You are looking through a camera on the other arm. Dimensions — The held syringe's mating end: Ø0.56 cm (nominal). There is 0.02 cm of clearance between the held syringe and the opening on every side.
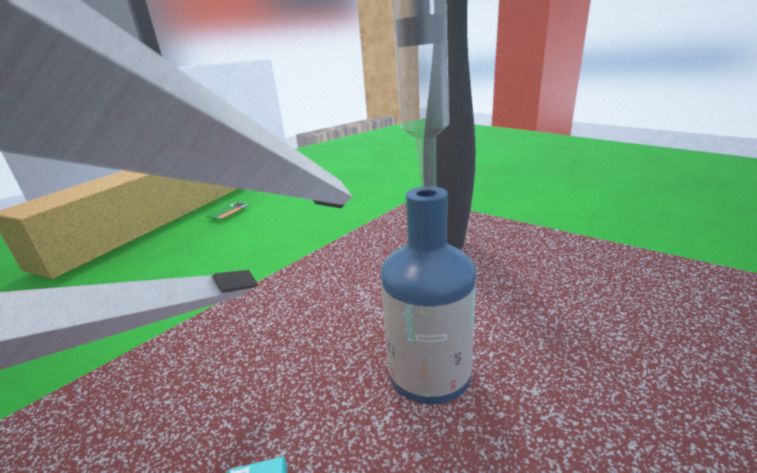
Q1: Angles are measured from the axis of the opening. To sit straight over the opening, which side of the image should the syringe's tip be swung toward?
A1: Left
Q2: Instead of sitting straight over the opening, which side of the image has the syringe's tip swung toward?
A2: Right
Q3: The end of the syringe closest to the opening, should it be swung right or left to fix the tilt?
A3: It should be swung left.
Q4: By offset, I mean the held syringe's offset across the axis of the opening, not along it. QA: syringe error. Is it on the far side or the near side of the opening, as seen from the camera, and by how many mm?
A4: Far side, 1.8 mm
